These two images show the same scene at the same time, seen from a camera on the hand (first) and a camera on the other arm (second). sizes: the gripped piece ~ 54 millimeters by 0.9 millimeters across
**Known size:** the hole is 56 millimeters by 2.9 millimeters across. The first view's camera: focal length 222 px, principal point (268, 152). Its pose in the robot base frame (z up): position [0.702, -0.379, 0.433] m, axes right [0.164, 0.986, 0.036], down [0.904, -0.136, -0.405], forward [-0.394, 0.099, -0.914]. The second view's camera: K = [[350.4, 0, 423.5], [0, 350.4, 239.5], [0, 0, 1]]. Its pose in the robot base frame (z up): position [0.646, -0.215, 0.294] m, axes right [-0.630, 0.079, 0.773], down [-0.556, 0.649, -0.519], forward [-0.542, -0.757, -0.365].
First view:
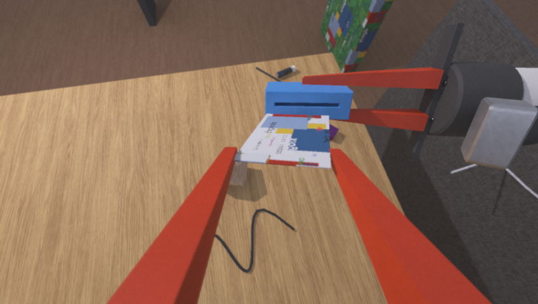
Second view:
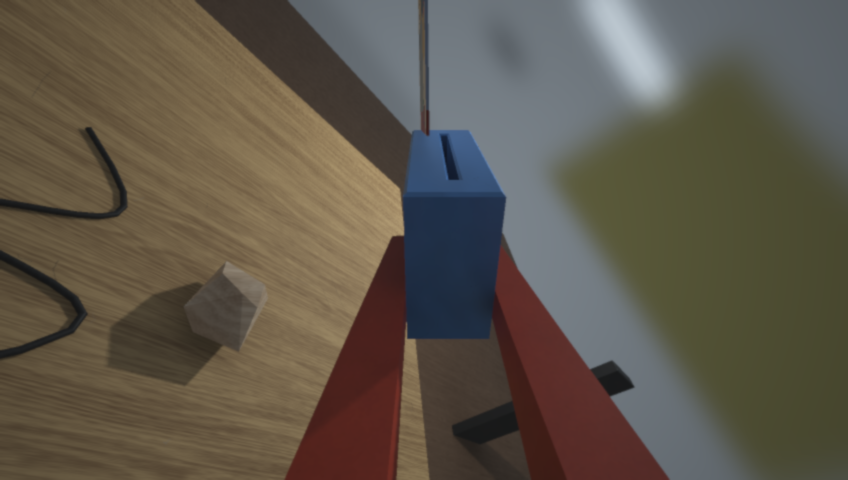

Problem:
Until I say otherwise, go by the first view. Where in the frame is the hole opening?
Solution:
(306, 104)
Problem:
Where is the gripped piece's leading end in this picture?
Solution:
(296, 115)
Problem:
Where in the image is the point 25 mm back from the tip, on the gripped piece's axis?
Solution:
(293, 125)
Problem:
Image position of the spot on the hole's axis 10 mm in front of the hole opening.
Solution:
(307, 107)
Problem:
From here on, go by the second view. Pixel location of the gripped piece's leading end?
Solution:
(424, 132)
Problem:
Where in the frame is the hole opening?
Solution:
(448, 151)
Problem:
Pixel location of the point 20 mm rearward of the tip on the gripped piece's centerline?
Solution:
(423, 69)
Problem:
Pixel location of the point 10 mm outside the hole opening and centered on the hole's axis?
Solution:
(449, 120)
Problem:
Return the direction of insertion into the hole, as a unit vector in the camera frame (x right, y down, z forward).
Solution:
[0.00, 0.88, 0.48]
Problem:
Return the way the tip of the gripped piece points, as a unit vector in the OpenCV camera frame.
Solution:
[0.02, 0.94, 0.33]
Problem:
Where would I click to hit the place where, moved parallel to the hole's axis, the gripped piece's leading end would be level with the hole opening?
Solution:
(424, 145)
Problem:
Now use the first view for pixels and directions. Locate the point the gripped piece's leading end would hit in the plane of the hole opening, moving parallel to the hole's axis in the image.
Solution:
(296, 113)
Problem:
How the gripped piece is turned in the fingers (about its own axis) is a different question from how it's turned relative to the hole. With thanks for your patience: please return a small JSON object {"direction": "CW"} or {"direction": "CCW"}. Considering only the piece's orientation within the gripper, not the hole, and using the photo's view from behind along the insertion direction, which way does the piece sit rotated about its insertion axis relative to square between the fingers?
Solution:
{"direction": "CCW"}
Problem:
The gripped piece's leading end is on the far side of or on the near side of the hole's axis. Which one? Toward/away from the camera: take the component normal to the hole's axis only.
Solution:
far side
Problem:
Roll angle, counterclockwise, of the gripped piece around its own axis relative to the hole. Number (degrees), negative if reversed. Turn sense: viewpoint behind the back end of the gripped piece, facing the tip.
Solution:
2
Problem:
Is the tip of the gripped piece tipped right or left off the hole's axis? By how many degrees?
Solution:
9° right
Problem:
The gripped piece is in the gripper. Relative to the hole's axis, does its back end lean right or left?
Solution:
left
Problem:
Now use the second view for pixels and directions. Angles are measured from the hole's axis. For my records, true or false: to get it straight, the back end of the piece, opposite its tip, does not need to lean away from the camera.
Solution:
True
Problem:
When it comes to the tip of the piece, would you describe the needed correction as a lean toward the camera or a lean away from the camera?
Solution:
Away
